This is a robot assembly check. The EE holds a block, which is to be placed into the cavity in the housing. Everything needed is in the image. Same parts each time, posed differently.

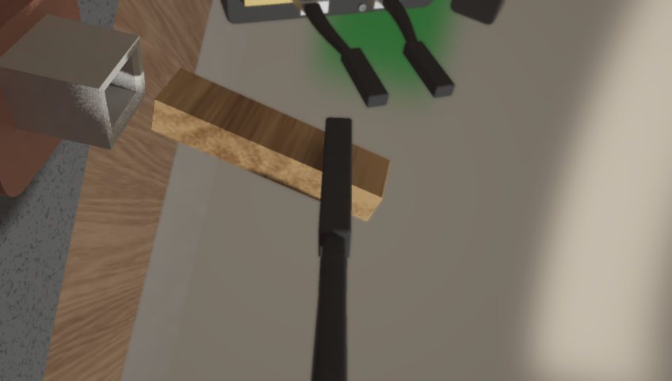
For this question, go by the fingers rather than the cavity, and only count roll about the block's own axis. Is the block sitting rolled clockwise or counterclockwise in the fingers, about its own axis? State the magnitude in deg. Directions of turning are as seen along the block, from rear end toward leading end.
2° clockwise

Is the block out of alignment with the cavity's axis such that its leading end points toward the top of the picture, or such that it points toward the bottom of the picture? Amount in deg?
11° up

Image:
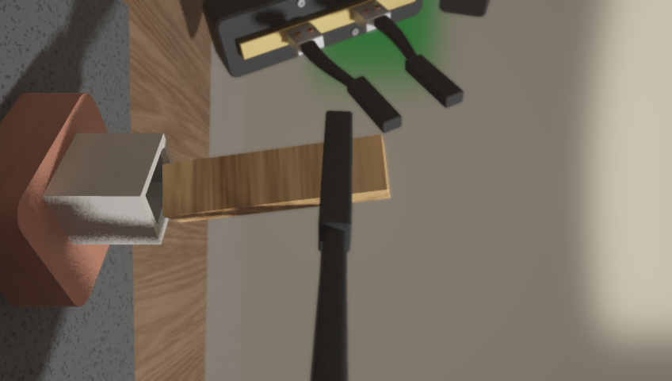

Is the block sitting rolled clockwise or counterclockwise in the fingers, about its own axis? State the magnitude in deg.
30° counterclockwise

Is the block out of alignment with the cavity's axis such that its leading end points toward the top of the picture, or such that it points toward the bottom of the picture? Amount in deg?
7° down

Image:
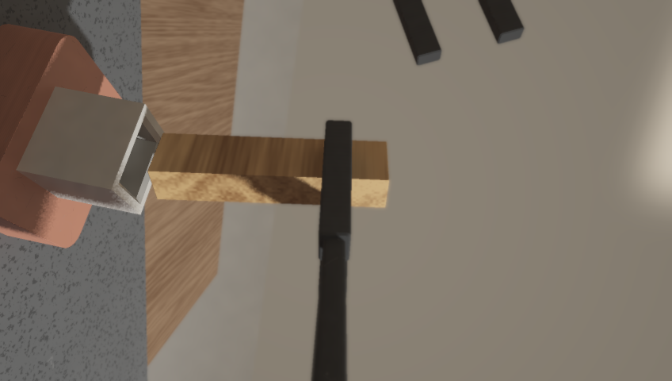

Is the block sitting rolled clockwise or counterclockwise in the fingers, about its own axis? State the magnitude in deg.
0°

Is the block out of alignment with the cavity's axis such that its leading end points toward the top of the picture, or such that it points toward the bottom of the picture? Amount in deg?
9° down
